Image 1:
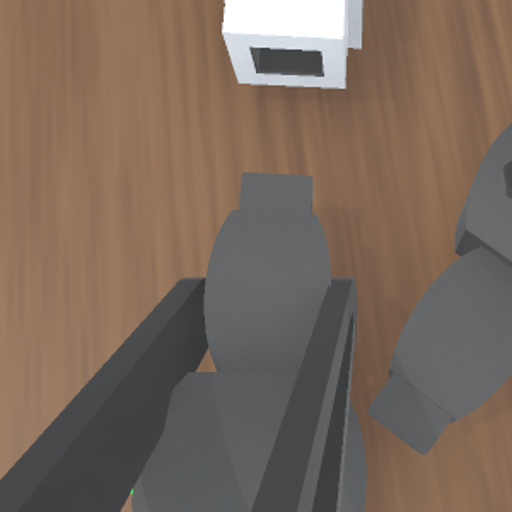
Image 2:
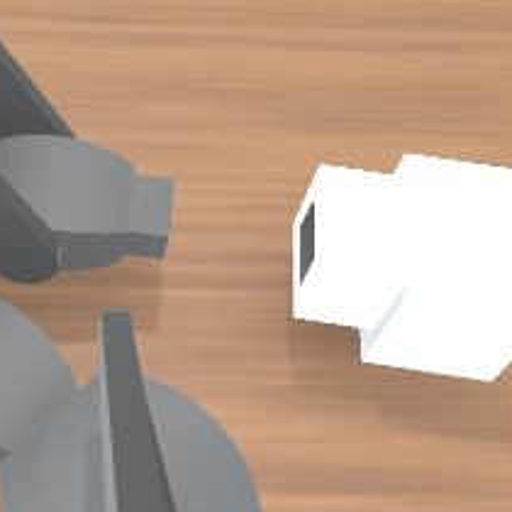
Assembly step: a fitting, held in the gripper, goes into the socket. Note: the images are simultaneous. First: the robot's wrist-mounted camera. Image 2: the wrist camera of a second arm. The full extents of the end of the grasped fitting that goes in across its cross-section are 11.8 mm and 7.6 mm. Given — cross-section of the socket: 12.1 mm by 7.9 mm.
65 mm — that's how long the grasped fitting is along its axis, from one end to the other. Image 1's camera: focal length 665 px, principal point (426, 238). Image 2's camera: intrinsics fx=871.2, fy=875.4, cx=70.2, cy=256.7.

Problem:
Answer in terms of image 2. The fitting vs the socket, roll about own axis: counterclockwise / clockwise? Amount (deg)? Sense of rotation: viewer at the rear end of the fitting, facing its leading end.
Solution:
4° clockwise
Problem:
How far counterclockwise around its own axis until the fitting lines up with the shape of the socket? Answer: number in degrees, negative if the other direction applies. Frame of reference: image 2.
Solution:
4
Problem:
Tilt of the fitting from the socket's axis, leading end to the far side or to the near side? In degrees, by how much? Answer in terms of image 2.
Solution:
0°
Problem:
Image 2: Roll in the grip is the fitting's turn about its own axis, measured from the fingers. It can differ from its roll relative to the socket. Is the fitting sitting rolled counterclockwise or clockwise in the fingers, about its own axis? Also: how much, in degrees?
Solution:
10° clockwise
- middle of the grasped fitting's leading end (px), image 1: (278, 182)
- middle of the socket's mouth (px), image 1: (288, 62)
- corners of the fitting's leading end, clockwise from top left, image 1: (243, 171), (311, 176), (311, 191), (247, 188)
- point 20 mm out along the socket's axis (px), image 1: (280, 161)
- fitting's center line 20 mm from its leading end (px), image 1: (271, 294)
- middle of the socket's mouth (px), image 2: (307, 241)
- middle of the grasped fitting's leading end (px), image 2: (168, 220)
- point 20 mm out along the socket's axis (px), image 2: (192, 224)
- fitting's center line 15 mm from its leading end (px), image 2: (83, 207)
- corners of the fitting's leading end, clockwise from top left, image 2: (174, 181), (169, 236), (163, 258), (168, 205)
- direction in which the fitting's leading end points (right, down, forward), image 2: [0.99, 0.15, -0.03]
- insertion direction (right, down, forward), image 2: [0.99, 0.15, -0.03]
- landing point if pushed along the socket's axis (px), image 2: (307, 241)
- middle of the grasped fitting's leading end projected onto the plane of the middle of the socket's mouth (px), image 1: (287, 62)
